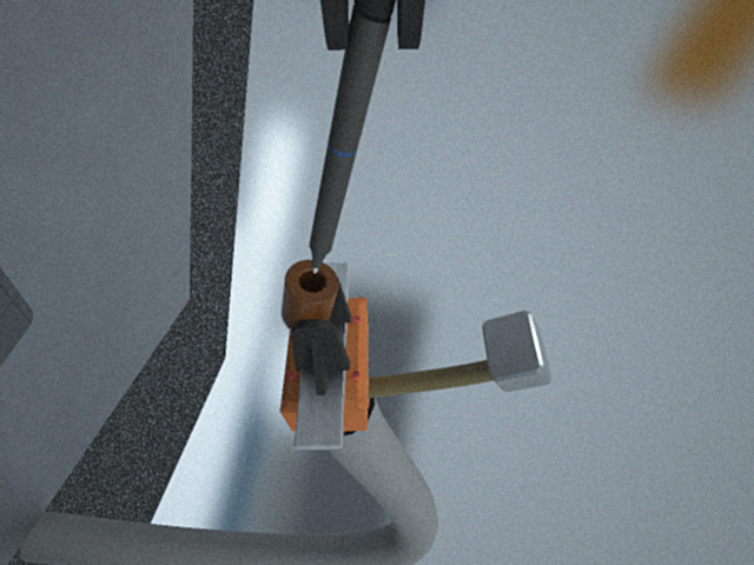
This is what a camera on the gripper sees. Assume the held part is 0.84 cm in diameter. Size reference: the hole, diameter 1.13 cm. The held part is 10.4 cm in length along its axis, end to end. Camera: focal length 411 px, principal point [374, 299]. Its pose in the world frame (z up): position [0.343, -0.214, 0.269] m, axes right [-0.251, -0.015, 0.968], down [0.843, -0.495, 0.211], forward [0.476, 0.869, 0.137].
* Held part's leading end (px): [314, 272]
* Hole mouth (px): [312, 280]
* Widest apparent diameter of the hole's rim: 27 px
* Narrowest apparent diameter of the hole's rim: 21 px
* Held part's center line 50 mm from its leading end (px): [336, 174]
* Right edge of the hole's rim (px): [325, 283]
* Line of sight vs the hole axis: 36°
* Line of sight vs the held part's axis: 37°
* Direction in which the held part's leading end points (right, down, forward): [-0.25, 0.53, 0.81]
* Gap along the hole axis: 13.0 mm
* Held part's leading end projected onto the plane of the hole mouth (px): [311, 290]

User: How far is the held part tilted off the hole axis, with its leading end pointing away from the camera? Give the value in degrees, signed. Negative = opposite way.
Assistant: 0

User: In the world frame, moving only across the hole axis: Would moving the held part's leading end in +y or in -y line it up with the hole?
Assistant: +y

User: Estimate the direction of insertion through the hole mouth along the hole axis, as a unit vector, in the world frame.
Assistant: [0.90, 0.44, -0.01]

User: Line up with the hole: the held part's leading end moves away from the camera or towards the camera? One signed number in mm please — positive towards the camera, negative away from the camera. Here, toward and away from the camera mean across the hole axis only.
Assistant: -5.2

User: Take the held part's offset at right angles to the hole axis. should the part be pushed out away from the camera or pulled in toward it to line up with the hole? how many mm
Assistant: pushed out away from the camera, 5.2 mm

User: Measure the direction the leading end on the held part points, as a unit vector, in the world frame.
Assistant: [0.89, 0.45, -0.02]

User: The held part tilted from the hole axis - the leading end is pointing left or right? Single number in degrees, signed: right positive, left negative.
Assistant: 0

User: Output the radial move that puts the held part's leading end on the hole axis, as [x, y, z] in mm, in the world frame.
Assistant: [-2.3, 4.6, -0.4]
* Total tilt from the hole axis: 0°
